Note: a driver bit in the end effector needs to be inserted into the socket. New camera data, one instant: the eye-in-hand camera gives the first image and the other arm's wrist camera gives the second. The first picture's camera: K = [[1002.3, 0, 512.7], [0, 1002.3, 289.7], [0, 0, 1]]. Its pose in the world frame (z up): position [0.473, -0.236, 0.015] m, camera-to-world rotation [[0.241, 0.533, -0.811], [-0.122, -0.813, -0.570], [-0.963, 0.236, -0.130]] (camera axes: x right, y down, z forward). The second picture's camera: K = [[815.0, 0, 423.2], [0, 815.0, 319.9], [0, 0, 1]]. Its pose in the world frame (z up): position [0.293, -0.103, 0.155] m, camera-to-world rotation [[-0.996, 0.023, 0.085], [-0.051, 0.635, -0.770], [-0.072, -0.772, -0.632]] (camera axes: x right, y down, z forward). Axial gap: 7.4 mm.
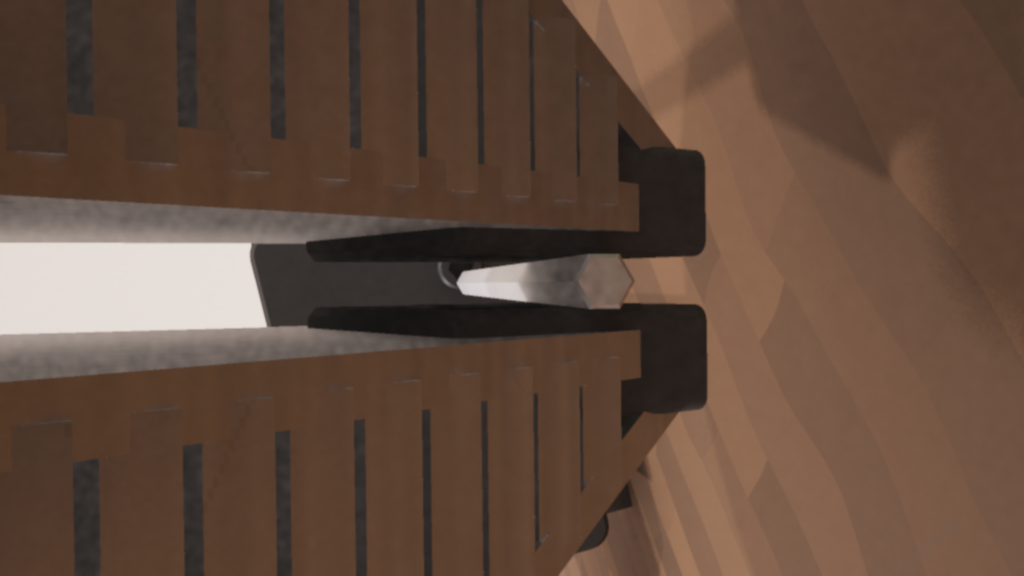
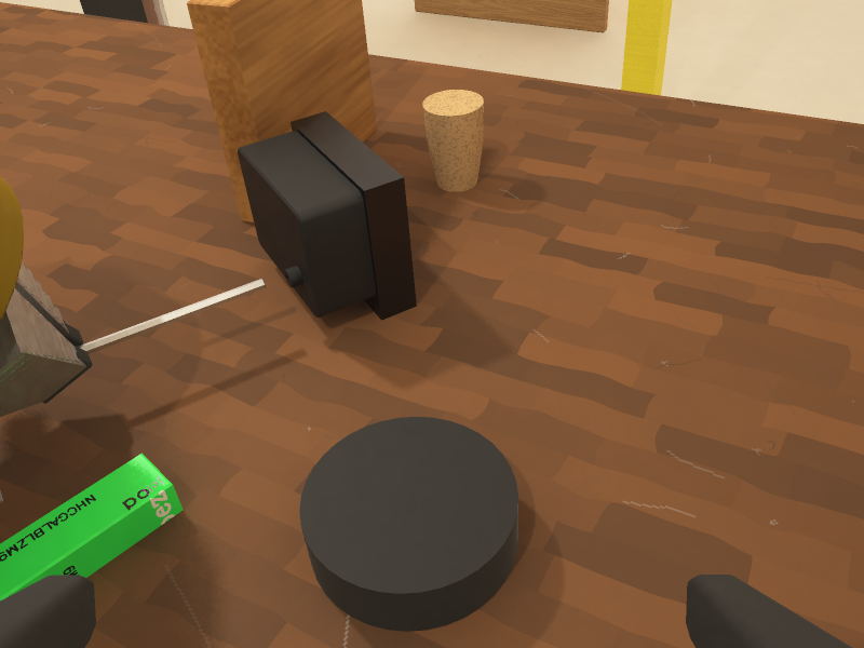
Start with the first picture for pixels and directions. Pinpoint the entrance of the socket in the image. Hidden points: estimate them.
(461, 266)
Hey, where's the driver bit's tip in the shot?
(469, 282)
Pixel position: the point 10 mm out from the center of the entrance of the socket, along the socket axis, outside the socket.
(468, 265)
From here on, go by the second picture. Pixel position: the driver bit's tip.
(263, 283)
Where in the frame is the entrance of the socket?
(287, 278)
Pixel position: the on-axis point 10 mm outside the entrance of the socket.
(258, 289)
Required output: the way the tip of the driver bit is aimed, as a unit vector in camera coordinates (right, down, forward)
[0.86, -0.36, 0.35]
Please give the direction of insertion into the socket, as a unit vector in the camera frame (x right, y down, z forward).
[0.87, -0.36, 0.34]
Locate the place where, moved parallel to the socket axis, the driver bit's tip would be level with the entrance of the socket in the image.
(285, 275)
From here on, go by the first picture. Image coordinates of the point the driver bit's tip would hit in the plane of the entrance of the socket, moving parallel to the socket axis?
(464, 282)
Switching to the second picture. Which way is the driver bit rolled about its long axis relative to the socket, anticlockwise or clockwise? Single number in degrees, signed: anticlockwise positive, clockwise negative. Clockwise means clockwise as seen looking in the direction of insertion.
-13
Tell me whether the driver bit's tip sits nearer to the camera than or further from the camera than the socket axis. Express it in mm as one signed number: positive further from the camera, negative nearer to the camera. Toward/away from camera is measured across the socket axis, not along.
1.7
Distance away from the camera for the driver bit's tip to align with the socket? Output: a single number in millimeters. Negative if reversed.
-1.7
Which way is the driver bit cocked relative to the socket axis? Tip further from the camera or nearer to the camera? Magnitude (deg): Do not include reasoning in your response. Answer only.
0°
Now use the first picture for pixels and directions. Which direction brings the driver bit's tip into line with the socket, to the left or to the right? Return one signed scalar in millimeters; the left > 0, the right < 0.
0.4
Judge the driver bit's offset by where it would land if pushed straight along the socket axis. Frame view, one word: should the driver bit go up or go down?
up
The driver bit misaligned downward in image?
Yes
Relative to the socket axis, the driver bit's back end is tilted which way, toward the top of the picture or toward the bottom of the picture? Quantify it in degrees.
0°
